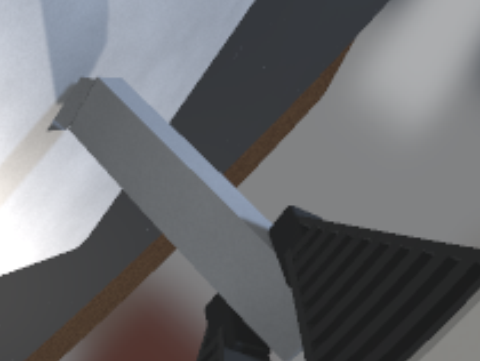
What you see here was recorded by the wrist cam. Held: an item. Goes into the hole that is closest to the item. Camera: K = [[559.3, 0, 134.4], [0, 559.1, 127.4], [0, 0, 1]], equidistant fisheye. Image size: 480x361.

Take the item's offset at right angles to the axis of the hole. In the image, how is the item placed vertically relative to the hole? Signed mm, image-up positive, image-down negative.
+3.7 mm
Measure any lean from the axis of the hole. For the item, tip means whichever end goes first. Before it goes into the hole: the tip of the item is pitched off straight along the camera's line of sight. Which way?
Away from the lens
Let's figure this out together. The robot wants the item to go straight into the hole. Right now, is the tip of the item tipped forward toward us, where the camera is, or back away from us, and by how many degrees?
Back away from us, 8 degrees.
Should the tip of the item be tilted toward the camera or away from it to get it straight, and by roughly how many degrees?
Toward the camera, 8°
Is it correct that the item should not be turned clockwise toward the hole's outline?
No
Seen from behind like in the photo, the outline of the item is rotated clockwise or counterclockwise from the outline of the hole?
counterclockwise
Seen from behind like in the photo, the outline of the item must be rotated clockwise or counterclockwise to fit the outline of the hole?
clockwise
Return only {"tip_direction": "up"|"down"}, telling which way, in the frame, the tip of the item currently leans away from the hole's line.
{"tip_direction": "up"}
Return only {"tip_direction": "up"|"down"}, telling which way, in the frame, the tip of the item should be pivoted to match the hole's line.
{"tip_direction": "down"}
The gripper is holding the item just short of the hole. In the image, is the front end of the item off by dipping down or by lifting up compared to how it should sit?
up
